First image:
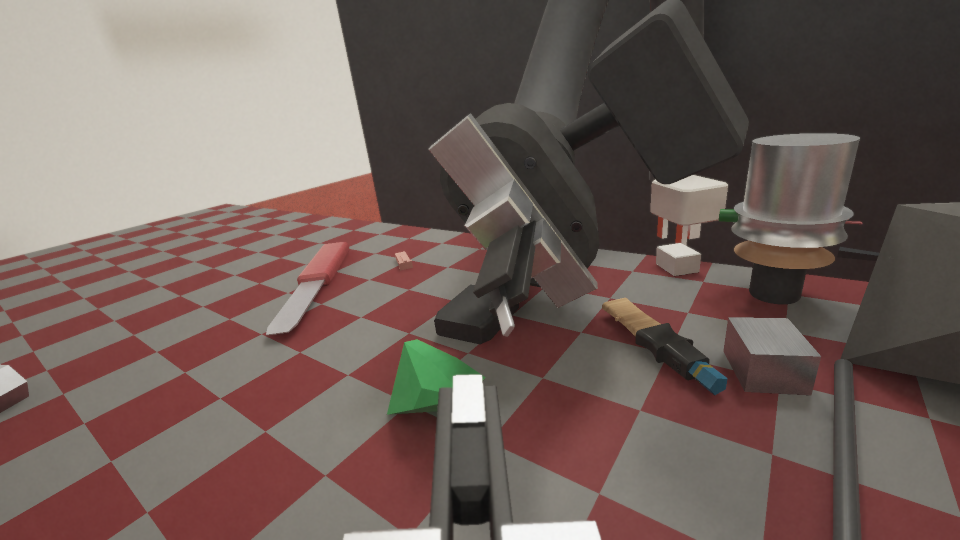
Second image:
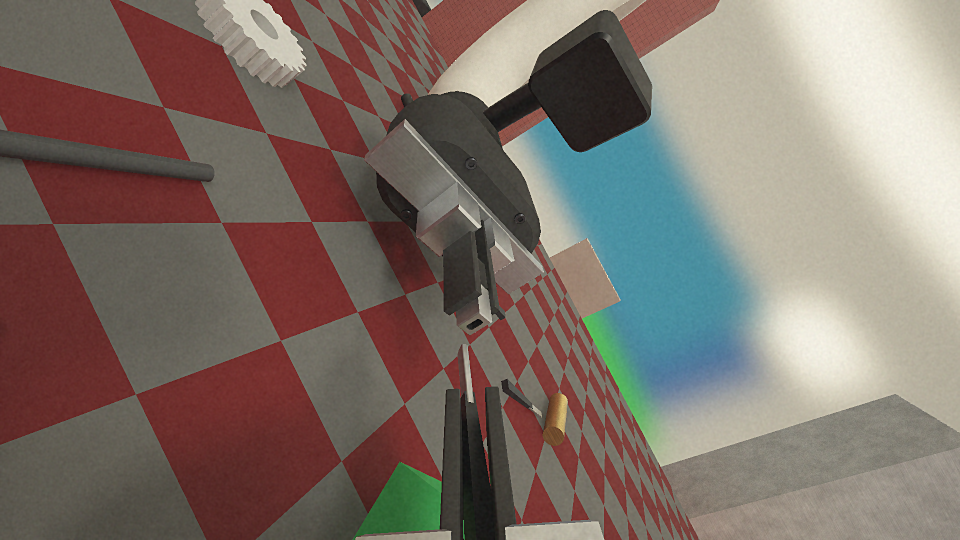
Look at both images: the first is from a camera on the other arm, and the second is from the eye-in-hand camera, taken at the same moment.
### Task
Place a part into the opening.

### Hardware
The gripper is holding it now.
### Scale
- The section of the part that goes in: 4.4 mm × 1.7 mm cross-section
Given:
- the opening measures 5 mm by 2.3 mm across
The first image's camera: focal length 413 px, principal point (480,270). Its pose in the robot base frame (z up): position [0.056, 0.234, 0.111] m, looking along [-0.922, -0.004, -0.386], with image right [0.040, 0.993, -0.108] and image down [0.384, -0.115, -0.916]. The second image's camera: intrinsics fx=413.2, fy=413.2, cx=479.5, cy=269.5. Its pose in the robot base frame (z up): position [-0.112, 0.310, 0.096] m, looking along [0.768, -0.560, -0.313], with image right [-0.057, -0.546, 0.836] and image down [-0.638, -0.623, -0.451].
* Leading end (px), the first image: (509,331)
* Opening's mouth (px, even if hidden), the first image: (468,390)
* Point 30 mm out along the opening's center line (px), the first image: (466,324)
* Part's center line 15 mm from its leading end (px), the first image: (501,305)
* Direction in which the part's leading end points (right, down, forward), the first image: [0.09, 0.41, -0.91]
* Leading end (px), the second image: (462,348)
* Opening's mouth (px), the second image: (474,324)
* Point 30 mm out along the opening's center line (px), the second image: (482,409)
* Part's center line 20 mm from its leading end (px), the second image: (469,419)
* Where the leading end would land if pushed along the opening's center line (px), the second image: (459,298)
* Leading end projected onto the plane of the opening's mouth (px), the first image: (517,374)
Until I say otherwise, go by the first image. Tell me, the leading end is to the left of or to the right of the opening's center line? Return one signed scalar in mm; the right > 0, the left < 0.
12.1
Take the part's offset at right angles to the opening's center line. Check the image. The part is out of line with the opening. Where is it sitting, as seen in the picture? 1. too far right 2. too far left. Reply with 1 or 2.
1
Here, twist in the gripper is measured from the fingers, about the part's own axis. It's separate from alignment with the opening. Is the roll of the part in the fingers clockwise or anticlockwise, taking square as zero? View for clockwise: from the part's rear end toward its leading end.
Clockwise
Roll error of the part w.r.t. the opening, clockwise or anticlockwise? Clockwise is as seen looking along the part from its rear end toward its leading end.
Anticlockwise
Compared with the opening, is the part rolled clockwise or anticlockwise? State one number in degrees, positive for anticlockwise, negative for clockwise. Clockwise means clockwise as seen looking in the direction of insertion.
33
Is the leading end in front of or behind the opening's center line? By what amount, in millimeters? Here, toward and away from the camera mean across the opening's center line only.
2.8 mm in front
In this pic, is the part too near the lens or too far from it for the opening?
Too near
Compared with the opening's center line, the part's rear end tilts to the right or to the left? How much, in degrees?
3° left
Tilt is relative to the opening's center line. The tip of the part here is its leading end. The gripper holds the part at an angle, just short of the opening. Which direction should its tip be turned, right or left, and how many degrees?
Left, 3 degrees
